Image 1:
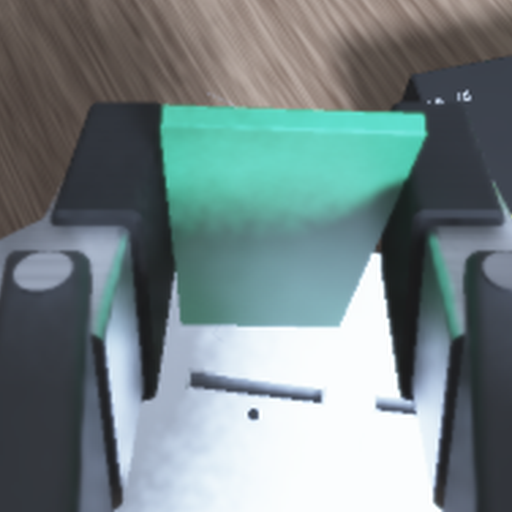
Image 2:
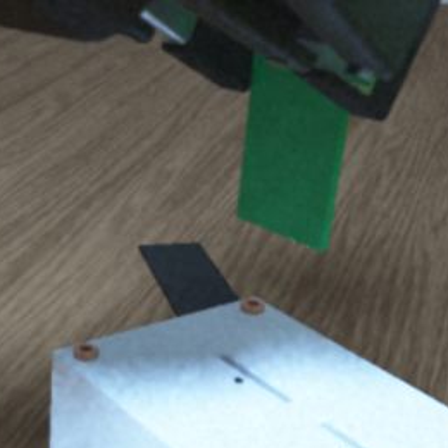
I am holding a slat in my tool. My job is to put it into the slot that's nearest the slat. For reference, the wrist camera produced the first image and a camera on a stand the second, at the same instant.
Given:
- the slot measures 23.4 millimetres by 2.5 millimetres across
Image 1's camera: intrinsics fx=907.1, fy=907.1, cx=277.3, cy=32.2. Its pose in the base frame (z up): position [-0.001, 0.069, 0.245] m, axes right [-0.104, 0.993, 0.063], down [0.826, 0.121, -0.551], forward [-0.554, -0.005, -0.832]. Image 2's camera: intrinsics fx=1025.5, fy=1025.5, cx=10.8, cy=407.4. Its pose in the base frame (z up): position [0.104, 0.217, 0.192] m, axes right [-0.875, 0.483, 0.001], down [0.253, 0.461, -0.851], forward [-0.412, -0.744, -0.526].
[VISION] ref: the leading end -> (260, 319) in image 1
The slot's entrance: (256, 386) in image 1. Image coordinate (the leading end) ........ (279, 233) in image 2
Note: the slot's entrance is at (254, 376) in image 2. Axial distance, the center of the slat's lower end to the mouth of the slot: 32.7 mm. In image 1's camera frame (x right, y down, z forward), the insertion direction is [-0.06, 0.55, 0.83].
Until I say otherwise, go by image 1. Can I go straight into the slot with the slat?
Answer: Not yet. Roll the slat 6° clockwise, as seen from its top. Shift the slat 0.9 mm to the right and 2.3 mm toward the bottom of the picture. Then push it straight in.
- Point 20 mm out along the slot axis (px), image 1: (262, 358)
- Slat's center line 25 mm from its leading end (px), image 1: (269, 263)
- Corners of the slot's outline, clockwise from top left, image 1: (191, 371), (323, 387), (322, 402), (188, 386)
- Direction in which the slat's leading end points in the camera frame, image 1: [-0.06, 0.54, 0.84]
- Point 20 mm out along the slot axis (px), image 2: (267, 293)
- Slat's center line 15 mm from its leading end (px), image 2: (289, 161)
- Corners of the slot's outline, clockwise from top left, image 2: (216, 355), (225, 352), (295, 399), (286, 402)
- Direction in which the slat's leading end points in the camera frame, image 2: [0.01, 0.85, 0.53]
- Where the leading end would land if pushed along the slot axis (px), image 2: (259, 371)
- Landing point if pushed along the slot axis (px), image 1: (251, 373)
